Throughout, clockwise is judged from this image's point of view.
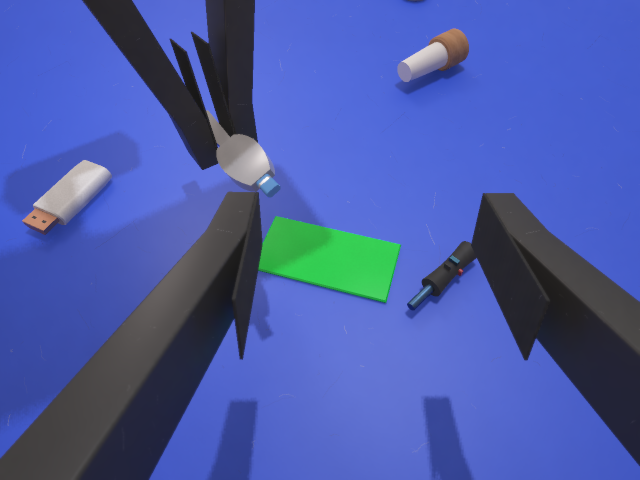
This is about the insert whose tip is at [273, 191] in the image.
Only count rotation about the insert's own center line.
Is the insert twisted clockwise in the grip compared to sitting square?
no
